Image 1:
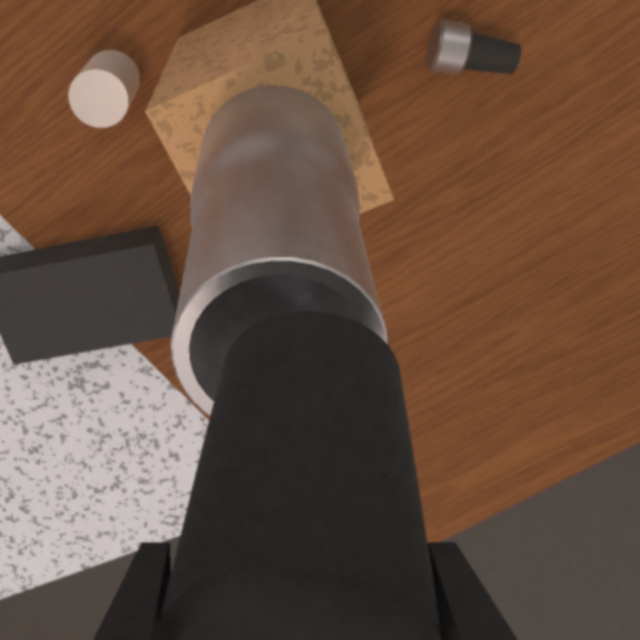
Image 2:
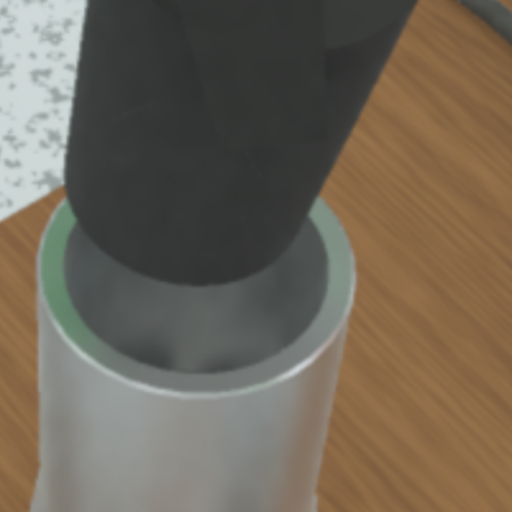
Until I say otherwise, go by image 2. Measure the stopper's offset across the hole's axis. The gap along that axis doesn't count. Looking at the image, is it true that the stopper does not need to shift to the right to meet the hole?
No
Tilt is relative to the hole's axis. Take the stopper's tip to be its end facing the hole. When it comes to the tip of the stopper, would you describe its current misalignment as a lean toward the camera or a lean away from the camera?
Away
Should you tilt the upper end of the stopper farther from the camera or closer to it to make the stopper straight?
farther
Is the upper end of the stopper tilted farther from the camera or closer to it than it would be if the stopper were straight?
closer
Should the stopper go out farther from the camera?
No
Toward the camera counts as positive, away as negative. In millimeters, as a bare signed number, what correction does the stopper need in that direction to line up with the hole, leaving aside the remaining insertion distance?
4.6
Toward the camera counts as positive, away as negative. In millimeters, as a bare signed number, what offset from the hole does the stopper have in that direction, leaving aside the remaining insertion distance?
-4.6
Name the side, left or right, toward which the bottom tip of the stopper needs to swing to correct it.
right
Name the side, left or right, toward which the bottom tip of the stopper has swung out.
left
